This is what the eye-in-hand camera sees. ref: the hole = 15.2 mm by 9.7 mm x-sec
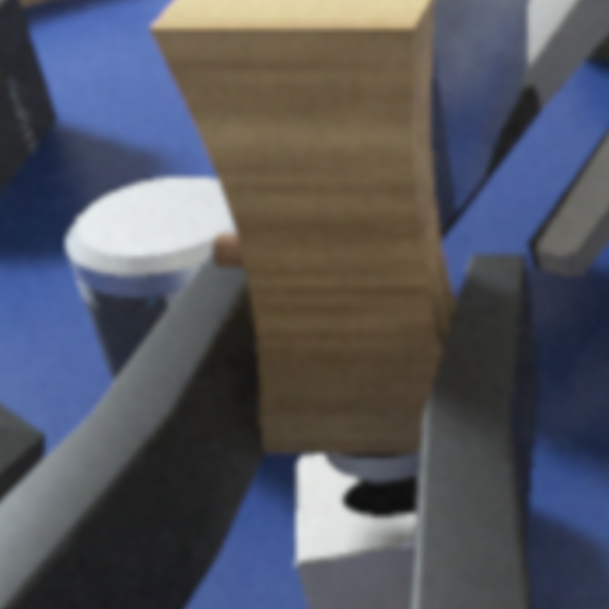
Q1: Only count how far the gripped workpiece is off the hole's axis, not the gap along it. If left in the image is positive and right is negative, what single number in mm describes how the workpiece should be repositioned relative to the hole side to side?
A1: -1.2 mm
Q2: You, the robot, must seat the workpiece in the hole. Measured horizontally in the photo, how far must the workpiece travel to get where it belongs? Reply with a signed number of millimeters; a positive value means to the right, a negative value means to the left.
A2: +1.2 mm
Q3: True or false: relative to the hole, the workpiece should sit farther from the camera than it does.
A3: True
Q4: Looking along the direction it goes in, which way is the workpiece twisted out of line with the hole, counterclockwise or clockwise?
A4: It's twisted 14° clockwise out of line.
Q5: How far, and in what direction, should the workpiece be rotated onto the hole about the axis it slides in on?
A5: 14 degrees counterclockwise
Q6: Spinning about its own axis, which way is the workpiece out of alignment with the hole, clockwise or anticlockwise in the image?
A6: It's out clockwise.
